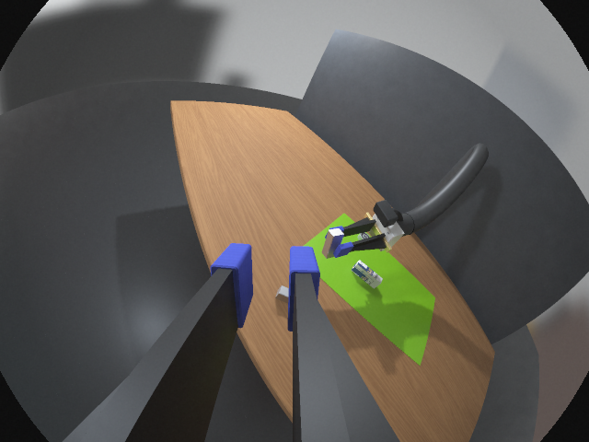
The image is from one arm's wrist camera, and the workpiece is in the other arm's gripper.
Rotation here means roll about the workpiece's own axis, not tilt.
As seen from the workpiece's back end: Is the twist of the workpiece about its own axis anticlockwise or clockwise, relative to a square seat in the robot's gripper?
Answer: Clockwise
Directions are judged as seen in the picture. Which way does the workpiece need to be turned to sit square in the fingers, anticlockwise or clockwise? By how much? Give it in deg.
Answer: Clockwise, 16°
